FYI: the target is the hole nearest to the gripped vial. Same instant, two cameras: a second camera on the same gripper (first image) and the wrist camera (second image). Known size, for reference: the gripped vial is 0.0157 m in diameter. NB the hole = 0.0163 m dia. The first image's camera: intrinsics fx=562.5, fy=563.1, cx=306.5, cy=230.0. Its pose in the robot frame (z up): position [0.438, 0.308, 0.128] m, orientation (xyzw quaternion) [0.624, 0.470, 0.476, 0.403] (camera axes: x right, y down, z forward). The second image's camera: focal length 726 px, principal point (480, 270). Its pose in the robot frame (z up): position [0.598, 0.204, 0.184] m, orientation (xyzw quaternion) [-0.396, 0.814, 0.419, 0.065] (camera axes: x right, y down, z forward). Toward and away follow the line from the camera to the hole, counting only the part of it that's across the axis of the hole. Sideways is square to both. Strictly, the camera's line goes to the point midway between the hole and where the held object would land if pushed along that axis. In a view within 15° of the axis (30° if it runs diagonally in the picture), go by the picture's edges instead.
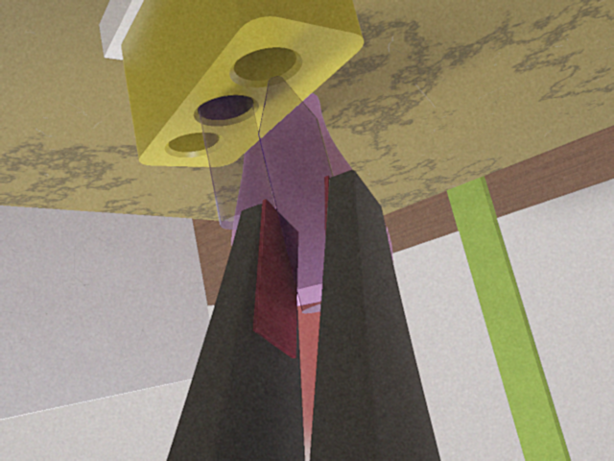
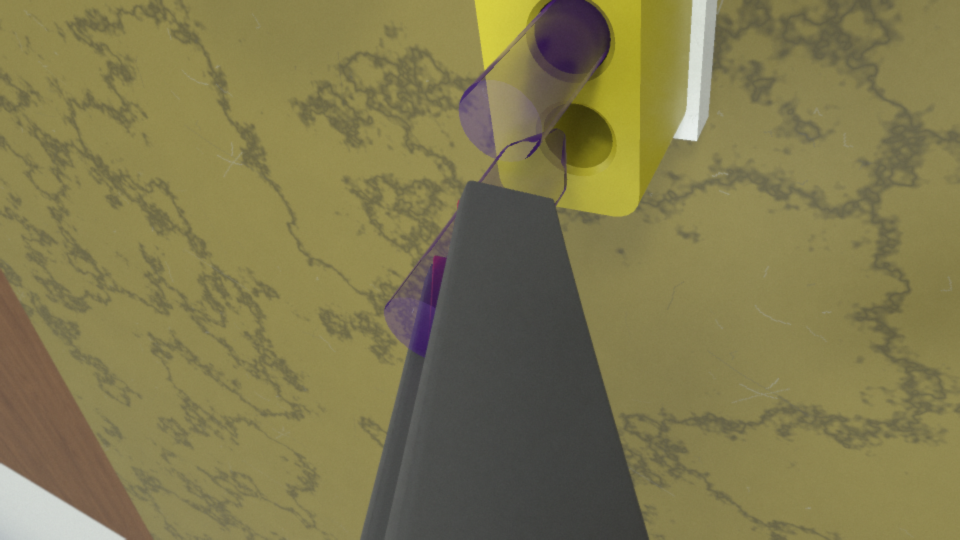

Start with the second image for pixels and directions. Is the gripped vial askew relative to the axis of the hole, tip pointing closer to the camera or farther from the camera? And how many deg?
closer, 2°
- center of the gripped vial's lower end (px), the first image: (275, 80)
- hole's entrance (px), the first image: (266, 68)
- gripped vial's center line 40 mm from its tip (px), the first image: (313, 223)
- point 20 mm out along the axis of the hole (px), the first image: (282, 140)
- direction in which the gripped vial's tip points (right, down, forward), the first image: [-0.24, -0.94, 0.25]
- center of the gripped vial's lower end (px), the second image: (557, 136)
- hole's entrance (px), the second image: (575, 139)
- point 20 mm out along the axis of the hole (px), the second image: (540, 190)
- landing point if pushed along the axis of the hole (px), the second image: (560, 131)
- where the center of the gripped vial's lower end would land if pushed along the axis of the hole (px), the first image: (274, 73)

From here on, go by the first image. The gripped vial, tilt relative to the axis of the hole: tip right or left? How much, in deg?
left, 2°

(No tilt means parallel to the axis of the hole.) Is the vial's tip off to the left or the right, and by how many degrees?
The left, 2°
